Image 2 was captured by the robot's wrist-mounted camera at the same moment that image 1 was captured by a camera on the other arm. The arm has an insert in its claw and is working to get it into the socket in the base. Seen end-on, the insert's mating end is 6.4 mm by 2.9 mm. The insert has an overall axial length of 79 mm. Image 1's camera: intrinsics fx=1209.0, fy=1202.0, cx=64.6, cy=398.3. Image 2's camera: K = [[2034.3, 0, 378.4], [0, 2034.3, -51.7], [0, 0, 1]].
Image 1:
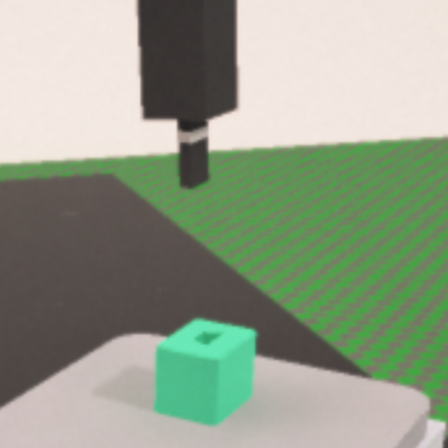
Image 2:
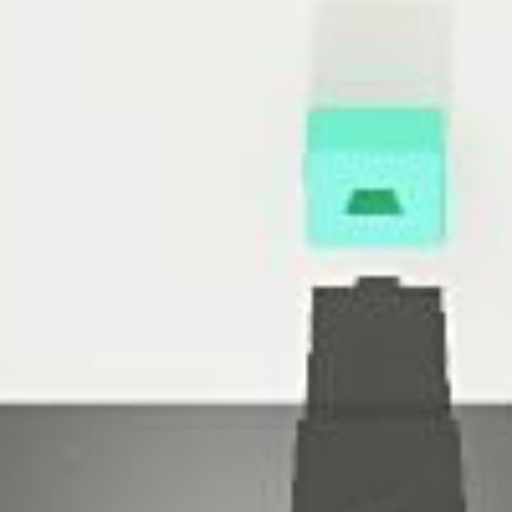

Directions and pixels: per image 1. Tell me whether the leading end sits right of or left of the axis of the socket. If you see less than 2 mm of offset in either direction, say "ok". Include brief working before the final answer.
Leading end at (192, 184), socket at (206, 337)
Gap along the axis ≈ 26.0 mm
Pushed straight in, it lands at (187, 332)
Its miss has a component of 19.8 px left
Scale that way ≈ 5.85 px/mm
Offset = 19.8 / 5.85 = 3.4 mm
Answer: left
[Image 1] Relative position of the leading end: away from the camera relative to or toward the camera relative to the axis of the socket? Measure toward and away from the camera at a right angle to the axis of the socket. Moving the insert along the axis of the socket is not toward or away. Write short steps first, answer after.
Image 1: leading end at (192, 184), socket at (206, 337)
Image 2: leading end at (377, 288), socket at (374, 201)
Let g be the gap along the axis, d the offset away from image 1's camera, and s the offset to the right in image 1
s ≈ -3.4 mm
In image 1 it looks 25.0 mm out along the axis: 0.94 g + 0.35 d = 25.0
In image 2 it looks 0.4 mm across the axis (right is positive): 0.9 d + 0.43 s = 0.4
Solving: g = 25.8 mm, d = 2.1 mm
Answer: away
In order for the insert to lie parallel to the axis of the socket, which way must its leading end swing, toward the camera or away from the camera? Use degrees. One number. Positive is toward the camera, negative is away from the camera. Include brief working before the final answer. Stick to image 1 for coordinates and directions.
If it were straight, the insert would be seen about 76° from end-on
It's seen about 78° from end-on
Its back end leans 78 - 76 = 2° away from the camera, so its leading end points toward the camera
Answer: -2
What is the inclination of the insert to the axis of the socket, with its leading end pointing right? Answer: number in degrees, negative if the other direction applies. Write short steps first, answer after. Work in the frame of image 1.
Leading end at (192, 184)
20 mm back along its center line: (188, 59)
If it were straight, that would be at (197, 60)
The difference has a component of 8.6 px left
At about 6.37 px/mm, that's 8.6 / 6.37 = 1.4 mm
Its back end leans asin(1.4 / 20) = 4° that way, so its leading end points right
Answer: 4
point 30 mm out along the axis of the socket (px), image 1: (214, 164)
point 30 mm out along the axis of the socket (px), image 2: (373, 343)
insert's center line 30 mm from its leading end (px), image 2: (377, 441)
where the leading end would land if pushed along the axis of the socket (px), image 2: (377, 170)
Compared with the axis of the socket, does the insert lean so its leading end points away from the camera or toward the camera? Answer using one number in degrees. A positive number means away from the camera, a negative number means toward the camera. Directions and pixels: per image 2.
4
